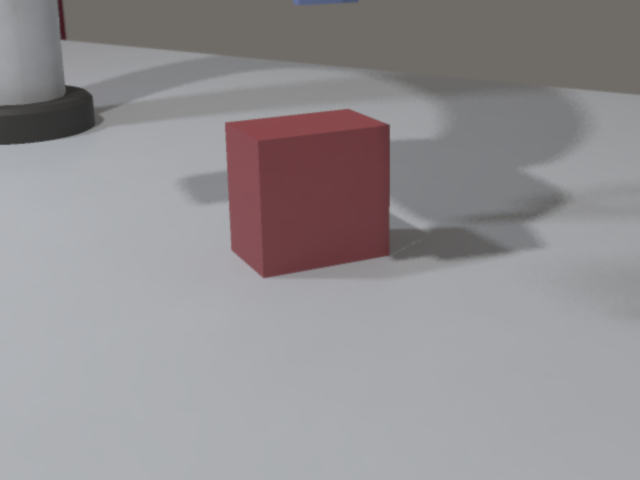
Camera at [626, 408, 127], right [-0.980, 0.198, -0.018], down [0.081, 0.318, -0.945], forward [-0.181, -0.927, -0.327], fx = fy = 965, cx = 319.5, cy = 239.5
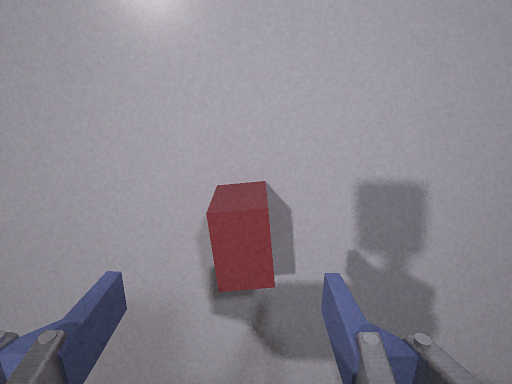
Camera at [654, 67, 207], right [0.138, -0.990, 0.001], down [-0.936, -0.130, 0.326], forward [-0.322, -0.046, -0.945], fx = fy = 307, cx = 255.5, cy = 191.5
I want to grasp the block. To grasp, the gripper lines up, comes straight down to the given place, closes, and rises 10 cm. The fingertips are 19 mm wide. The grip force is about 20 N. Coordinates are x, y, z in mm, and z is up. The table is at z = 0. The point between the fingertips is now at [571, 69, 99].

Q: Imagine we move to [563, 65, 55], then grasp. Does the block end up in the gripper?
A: No.

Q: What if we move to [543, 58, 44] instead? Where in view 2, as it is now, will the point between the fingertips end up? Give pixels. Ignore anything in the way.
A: [246, 275]

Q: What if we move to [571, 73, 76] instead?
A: [219, 260]

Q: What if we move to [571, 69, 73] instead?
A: [228, 258]

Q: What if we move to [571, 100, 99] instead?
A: [150, 284]
